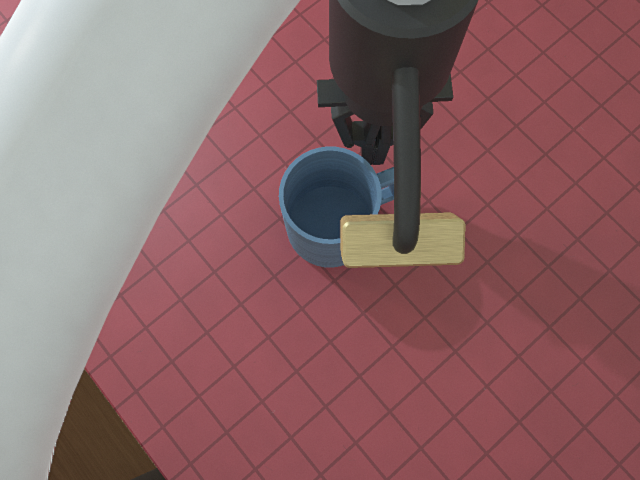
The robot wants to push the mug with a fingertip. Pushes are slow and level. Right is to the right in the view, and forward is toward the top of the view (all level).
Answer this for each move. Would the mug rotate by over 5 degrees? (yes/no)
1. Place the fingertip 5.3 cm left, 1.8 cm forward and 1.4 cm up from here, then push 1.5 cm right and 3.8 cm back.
no
